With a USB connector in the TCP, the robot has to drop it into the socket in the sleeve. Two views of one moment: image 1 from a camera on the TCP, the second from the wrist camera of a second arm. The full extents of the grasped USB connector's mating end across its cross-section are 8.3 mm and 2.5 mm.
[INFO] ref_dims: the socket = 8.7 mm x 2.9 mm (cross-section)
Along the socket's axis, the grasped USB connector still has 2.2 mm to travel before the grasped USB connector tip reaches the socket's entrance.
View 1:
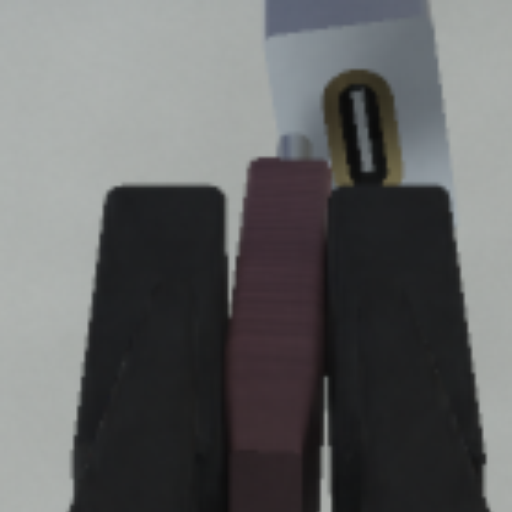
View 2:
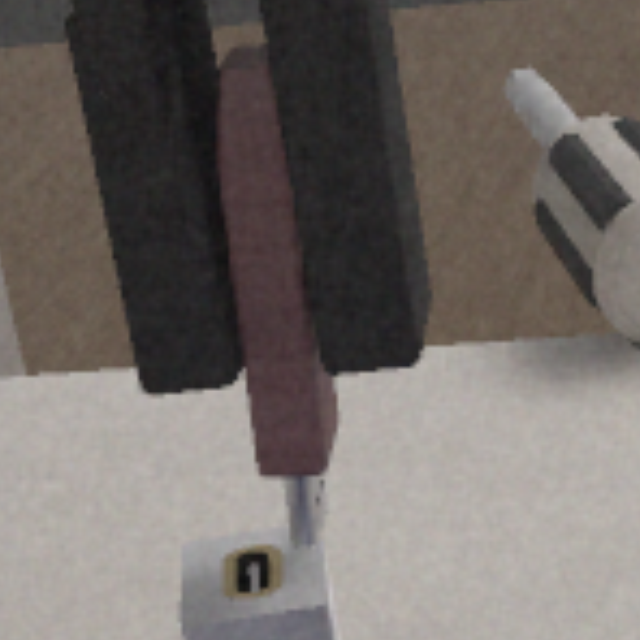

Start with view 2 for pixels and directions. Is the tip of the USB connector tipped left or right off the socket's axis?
left
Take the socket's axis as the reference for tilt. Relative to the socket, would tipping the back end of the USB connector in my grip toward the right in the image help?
No
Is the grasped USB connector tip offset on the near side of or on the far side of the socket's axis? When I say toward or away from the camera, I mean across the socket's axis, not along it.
far side
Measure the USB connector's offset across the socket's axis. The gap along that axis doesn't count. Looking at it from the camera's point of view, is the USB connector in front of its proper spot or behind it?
behind
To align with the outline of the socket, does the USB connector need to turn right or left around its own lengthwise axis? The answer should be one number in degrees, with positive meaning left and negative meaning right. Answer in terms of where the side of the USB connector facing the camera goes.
-8
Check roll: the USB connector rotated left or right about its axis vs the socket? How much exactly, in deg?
left, 8 degrees
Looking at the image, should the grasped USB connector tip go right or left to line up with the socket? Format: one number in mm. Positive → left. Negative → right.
5.3
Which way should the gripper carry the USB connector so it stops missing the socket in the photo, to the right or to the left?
It should carry it to the left.
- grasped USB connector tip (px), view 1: [294, 181]
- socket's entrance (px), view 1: [363, 136]
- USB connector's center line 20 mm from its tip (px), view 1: [281, 330]
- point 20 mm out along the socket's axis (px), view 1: [373, 278]
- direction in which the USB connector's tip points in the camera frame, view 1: [0.05, -0.46, 0.89]
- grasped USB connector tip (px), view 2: [309, 529]
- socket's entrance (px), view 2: [252, 572]
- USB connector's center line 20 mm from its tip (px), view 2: [281, 300]
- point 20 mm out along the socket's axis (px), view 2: [208, 345]
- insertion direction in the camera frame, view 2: [0.12, 0.89, 0.44]
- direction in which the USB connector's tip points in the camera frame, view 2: [0.07, 0.90, 0.44]
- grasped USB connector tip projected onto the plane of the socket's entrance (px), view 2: [314, 553]
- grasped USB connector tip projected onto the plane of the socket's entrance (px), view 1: [294, 167]
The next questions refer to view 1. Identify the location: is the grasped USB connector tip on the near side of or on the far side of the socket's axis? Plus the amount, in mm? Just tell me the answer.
far side, 2.3 mm
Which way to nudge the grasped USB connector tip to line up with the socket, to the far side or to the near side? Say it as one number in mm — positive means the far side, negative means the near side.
-2.3
